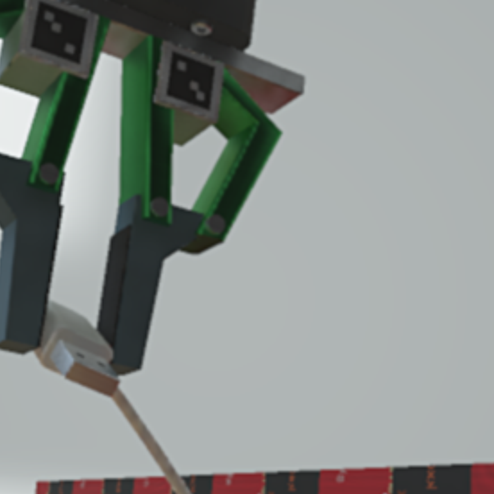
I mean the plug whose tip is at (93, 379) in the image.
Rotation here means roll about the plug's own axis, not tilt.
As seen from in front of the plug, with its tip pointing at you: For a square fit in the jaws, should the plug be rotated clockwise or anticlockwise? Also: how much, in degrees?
anticlockwise, 11°
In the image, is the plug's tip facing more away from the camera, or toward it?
toward
